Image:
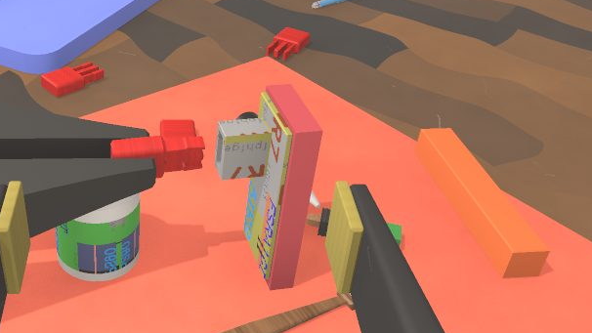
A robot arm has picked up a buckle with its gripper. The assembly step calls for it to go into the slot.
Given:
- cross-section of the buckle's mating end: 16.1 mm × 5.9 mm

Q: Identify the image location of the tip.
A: x=202, y=152
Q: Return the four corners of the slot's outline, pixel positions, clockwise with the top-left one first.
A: x=219, y=129, x=223, y=138, x=219, y=171, x=215, y=162
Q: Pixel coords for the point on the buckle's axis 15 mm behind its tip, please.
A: x=166, y=156
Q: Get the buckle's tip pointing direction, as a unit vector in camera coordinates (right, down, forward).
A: [0.98, -0.10, 0.15]
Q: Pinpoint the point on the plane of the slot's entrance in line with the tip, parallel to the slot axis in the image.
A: x=217, y=151
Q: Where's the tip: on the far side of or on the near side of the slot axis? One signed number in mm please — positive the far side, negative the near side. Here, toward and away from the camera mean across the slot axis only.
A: 3.1
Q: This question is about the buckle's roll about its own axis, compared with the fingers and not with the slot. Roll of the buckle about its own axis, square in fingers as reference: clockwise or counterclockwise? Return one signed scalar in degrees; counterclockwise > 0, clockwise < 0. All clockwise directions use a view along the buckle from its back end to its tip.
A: 0.0
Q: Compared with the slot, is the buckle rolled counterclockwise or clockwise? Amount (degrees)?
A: clockwise, 16.8 deg
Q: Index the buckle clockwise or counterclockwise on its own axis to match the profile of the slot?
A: counterclockwise
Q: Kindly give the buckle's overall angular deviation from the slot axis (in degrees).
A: 2.3 deg
